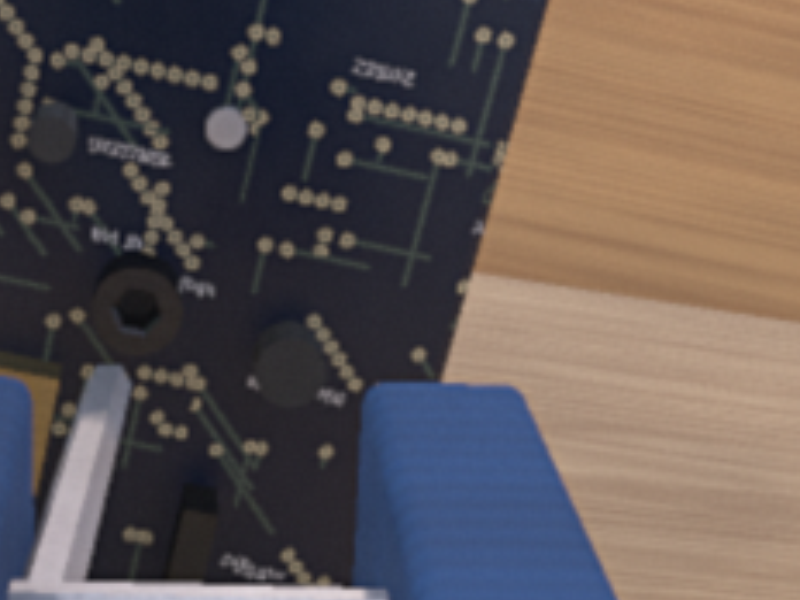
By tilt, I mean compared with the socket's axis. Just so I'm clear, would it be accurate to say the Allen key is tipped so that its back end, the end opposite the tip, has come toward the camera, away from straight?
Yes

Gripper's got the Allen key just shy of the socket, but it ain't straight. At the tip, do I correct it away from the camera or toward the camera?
Toward

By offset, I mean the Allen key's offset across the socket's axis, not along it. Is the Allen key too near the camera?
No

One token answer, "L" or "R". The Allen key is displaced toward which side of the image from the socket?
L

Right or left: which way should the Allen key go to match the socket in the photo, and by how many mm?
Right, 1.6 mm

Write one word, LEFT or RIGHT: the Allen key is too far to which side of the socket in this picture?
LEFT

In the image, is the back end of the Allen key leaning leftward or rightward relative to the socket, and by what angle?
Leftward, 2°

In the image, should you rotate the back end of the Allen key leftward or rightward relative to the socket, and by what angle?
Rightward, 2°

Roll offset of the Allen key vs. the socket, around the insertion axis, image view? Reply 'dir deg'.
ccw 11

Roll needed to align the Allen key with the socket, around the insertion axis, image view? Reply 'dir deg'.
cw 11

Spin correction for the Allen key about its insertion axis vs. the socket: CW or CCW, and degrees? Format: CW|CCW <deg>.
CW 11
